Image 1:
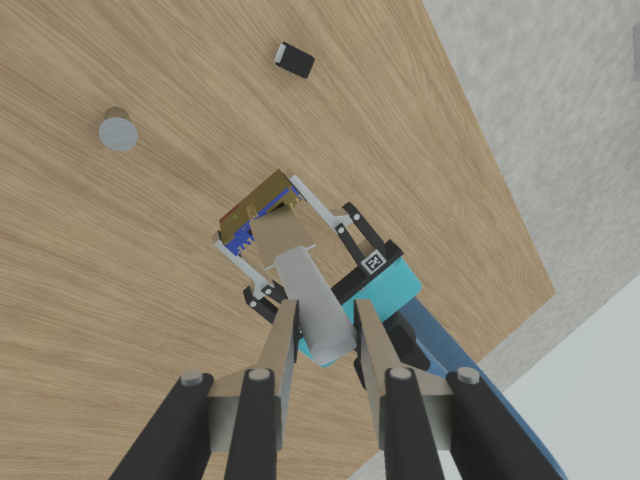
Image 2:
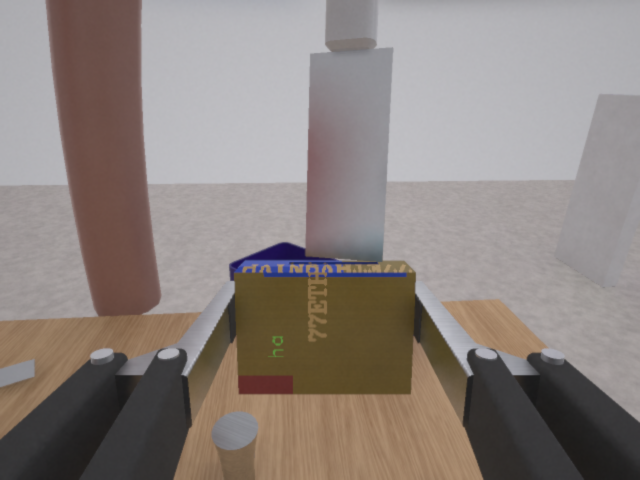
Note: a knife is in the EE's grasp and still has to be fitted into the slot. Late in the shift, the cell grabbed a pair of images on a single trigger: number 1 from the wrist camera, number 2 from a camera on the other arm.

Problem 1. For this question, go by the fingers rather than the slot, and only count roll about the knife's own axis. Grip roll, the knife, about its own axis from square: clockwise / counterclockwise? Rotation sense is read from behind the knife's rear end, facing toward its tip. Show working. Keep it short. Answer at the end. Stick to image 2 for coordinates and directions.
Across its tip, its midline runs from [305, 256] to [382, 262]
Square in the fingers, that would run from [312, 254] to [377, 264]
So it's rolled about 21° counterclockwise
=> Counterclockwise
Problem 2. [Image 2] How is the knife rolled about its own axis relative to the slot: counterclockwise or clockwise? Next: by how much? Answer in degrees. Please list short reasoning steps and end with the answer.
Across its tip, its midline runs from [305, 256] to [382, 262]
Matched to the slot, that would run from [303, 257] to [382, 260]
So it's rolled about 17° clockwise
=> Clockwise, 17 degrees
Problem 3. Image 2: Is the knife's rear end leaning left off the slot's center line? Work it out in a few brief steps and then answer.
Tip at [343, 259]
50 mm back along its center line: [348, 112]
If it were straight, that would be at [344, 111]
The difference has a component of 4.0 px right
At about 3.0 px/mm, that's 4.0 / 3.0 = 1.3 mm
Its rear end leans asin(1.3 / 50) = 1° that way, so its tip points left
=> No
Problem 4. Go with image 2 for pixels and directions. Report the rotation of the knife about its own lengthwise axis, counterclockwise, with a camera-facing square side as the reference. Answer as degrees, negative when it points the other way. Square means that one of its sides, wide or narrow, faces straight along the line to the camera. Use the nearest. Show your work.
Across its tip, its midline runs from [305, 256] to [382, 262]
Square to the camera, that would run from [304, 257] to [382, 260]
So it's rolled about 13° clockwise
=> -13
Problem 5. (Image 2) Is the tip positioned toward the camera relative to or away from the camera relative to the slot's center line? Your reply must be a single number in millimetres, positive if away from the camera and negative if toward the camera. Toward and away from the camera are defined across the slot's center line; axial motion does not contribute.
2.6
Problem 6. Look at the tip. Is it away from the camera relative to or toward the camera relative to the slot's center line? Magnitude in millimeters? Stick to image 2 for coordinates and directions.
Away, 2.6 mm
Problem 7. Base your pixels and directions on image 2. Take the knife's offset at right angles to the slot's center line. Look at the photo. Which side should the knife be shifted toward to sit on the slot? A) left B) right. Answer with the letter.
A
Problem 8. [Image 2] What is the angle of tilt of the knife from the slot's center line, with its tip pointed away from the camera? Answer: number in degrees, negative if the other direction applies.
-2
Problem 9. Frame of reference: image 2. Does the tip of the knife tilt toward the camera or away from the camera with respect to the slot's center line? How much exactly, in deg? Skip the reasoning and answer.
Toward, 2 degrees
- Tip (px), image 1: [268, 213]
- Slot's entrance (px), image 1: [266, 218]
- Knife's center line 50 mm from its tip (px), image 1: [282, 242]
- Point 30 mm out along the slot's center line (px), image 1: [274, 237]
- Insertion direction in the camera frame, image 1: [-0.28, -0.41, 0.87]
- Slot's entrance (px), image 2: [333, 263]
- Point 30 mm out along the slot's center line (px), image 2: [334, 175]
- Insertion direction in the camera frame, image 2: [0.00, 0.99, 0.16]
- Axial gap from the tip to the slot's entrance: 0.9 mm
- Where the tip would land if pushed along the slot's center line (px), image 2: [343, 261]
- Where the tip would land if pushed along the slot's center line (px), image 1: [268, 213]
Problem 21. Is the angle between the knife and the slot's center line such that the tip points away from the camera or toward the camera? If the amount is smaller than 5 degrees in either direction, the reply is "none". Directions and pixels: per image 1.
none
